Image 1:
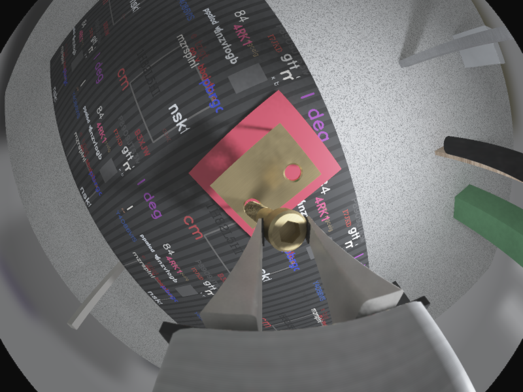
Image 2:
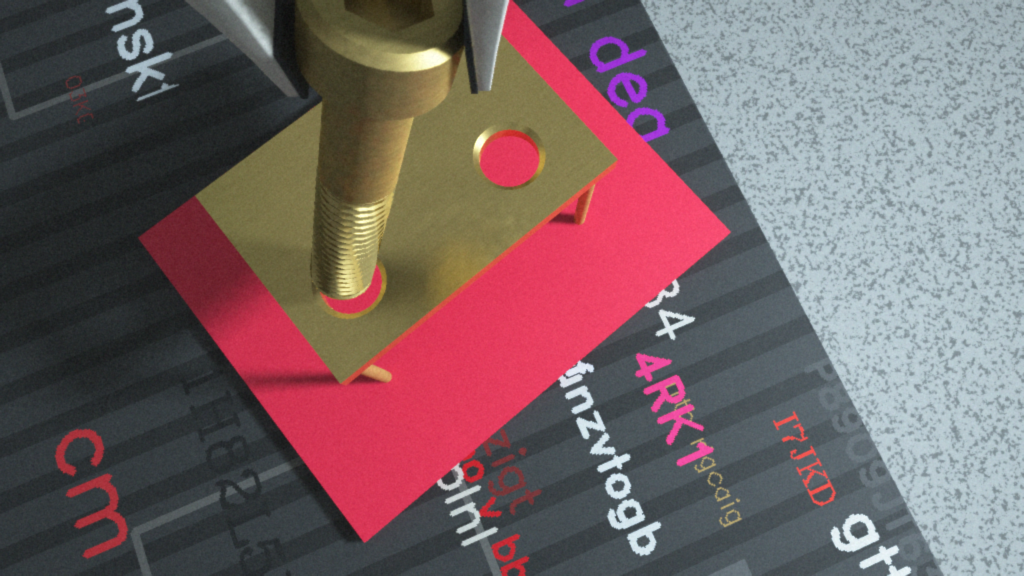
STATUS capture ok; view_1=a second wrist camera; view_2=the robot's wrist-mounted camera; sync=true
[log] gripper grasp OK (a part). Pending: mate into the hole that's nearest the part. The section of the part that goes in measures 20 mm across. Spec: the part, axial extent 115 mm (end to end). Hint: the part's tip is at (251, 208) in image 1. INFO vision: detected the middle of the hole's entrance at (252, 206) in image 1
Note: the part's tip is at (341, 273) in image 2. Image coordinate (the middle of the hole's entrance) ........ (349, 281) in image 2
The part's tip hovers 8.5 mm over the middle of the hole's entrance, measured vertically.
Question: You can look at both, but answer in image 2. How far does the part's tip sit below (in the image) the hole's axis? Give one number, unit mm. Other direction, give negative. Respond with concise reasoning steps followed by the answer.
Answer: Tip at (341, 273), hole at (349, 281)
Gap along the axis ≈ 8.5 mm
Pushed straight in, it lands at (347, 279)
Its miss has a component of 2.5 px up in the image
Scale that way ≈ 2.92 px/mm
Offset = 2.5 / 2.92 = 0.9 mm
Answer: -0.9

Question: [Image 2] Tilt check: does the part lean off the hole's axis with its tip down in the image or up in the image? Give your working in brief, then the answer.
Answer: Tip at (341, 273)
50 mm back along its center line: (355, 190)
If it were straight, that would be at (289, 227)
The difference has a component of 41.1 px up in the image
At about 3.75 px/mm, that's 41.1 / 3.75 = 11.0 mm
Its back end leans asin(11.0 / 50) = 13° that way, so its tip points down in the image
Answer: Down

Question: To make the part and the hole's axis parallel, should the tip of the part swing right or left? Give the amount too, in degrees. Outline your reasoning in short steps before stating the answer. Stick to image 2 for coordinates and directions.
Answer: Tip at (341, 273)
50 mm back along its center line: (355, 190)
If it were straight, that would be at (289, 227)
The difference has a component of 58.9 px right
At about 3.91 px/mm, that's 58.9 / 3.91 = 15.1 mm
Its back end leans asin(15.1 / 50) = 18° that way, so its tip points left
Answer: Right, 18 degrees
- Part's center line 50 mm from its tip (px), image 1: (262, 215)
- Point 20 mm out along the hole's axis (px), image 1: (251, 212)
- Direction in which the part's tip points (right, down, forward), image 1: [-0.28, -0.08, 0.96]
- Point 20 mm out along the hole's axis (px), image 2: (332, 267)
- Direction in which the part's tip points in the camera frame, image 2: [-0.29, 0.41, 0.87]
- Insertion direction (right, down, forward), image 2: [0.01, 0.21, 0.98]
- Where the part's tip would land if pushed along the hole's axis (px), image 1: (251, 206)
